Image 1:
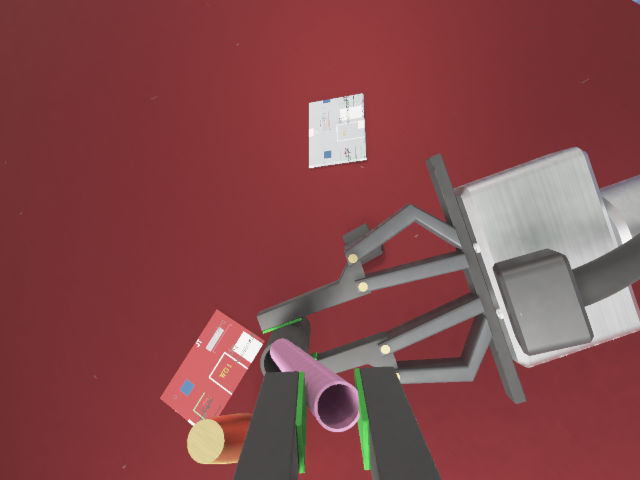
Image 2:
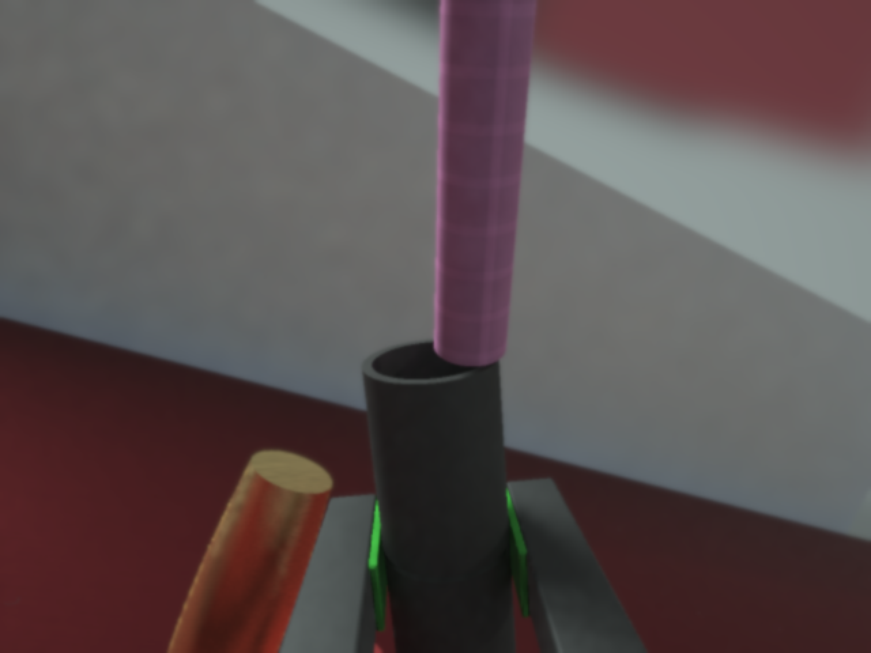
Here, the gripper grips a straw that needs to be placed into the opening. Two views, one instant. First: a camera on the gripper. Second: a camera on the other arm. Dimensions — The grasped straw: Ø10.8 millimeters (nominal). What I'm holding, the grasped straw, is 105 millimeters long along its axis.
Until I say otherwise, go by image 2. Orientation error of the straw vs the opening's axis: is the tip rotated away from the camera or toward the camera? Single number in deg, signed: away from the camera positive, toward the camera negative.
14
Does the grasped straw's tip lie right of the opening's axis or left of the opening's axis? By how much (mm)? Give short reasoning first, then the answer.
Tip at (470, 346), opening at (430, 358)
Gap along the axis ≈ 2.0 mm
Pushed straight in, it lands at (471, 358)
Its miss has a component of 40.6 px right
Scale that way ≈ 6.59 px/mm
Offset = 40.6 / 6.59 = 6.2 mm
Answer: right, 6.2 mm
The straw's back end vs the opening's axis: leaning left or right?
right
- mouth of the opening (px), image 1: (283, 363)
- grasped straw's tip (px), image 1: (282, 350)
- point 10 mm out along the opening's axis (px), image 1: (281, 370)
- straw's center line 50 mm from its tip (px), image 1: (299, 368)
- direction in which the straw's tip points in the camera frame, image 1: [-0.20, 0.12, 0.97]
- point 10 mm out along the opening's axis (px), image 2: (424, 295)
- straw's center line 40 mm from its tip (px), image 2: (485, 56)
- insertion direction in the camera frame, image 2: [0.08, 0.96, 0.26]
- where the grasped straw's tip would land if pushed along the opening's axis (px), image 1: (282, 349)
